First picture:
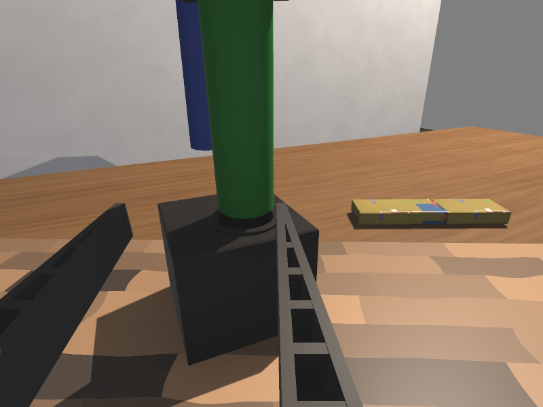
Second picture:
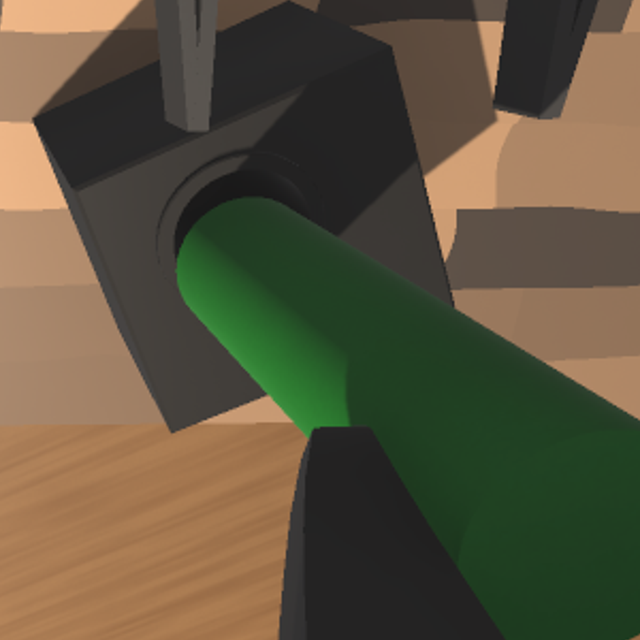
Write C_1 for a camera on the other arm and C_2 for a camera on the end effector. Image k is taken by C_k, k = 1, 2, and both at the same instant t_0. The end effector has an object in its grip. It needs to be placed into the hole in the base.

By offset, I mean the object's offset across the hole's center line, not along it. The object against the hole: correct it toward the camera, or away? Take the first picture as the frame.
toward the camera
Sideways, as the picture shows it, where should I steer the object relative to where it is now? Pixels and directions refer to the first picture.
Further left
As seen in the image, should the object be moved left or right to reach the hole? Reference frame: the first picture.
Left
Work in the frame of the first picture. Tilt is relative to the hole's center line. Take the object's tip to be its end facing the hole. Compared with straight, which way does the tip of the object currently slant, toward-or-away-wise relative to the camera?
Away from the camera
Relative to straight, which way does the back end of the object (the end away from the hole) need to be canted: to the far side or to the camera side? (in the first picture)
Far side
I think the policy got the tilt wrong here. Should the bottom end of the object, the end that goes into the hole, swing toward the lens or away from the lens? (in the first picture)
toward
